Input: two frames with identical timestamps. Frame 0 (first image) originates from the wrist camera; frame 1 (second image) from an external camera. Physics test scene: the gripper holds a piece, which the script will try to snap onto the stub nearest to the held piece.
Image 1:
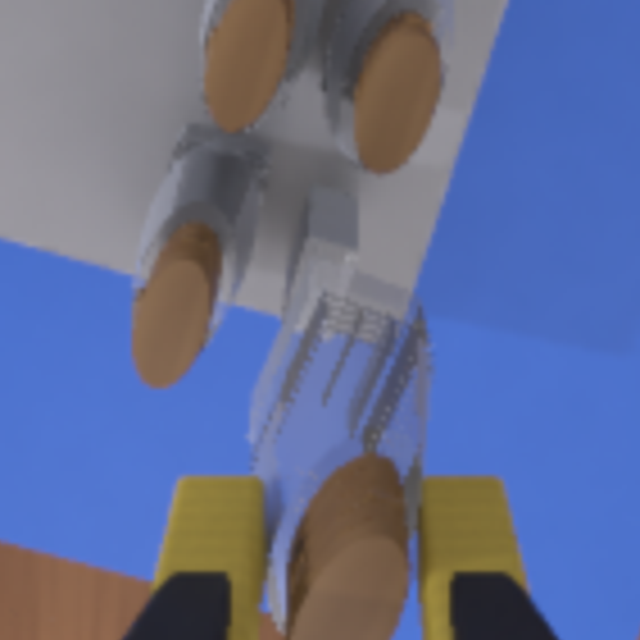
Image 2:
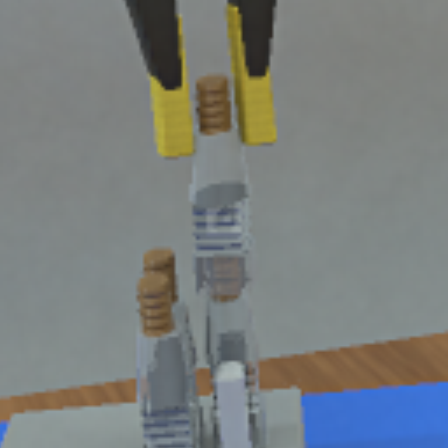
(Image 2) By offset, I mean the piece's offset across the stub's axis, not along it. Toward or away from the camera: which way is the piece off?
Away from the camera
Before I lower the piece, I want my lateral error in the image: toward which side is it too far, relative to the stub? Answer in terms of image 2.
The right.
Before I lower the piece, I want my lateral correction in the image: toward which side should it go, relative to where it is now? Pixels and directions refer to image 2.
The left.
